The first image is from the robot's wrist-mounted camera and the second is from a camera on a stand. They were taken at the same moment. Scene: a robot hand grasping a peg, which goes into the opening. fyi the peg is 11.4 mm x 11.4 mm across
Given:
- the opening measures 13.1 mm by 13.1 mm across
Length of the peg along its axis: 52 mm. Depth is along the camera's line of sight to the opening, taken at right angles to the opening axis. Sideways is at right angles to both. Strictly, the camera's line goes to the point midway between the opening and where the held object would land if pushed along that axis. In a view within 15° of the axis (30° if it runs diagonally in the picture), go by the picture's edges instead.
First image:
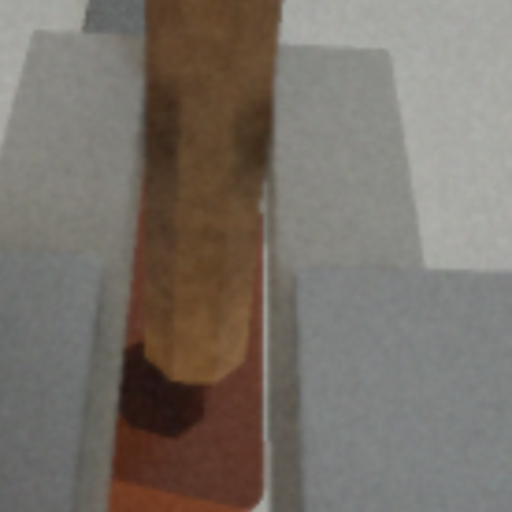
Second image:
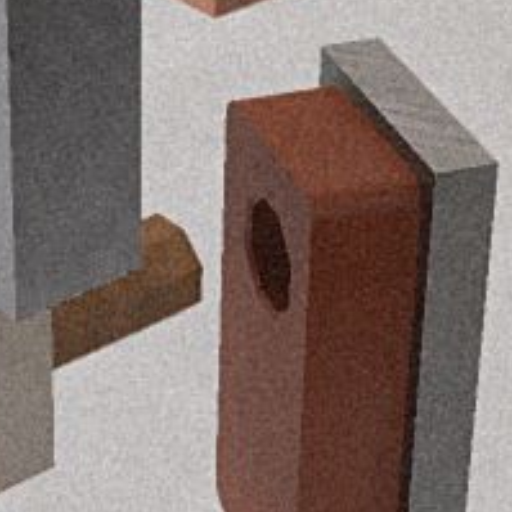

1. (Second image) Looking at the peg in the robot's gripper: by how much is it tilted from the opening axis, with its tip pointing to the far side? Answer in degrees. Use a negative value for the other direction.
17

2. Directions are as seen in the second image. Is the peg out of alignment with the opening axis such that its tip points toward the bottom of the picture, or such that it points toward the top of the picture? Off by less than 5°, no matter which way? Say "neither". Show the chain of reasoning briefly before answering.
Tip at (170, 262)
10 mm back along its center line: (103, 292)
If it were straight, that would be at (89, 276)
The difference has a component of 17.7 px toward the bottom of the picture
At about 8.71 px/mm, that's 17.7 / 8.71 = 2.0 mm
Its tail end leans asin(2.0 / 10) = 12° that way, so its tip points toward the top of the picture
Answer: Up

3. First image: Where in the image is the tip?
(195, 342)

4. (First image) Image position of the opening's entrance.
(157, 386)

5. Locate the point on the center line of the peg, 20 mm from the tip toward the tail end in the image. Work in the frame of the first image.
(201, 223)

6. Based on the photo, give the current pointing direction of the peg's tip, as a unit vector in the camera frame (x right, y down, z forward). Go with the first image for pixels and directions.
[-0.06, 0.79, 0.61]

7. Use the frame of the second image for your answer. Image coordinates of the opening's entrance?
(267, 255)

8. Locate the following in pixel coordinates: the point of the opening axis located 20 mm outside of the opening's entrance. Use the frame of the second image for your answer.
(106, 283)

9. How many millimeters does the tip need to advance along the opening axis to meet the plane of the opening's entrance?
11.9 mm

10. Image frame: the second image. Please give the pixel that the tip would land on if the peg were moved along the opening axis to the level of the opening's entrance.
(266, 246)

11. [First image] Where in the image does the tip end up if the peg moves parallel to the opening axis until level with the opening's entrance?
(159, 394)

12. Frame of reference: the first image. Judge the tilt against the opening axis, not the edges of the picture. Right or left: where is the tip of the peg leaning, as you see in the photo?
right

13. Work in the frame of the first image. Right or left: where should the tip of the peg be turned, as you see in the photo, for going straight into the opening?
left

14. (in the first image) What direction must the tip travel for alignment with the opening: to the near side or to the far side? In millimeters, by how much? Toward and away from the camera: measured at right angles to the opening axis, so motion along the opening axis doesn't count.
0.8 mm to the far side

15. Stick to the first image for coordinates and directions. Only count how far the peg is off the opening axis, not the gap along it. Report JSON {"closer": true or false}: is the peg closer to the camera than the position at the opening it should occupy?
{"closer": true}
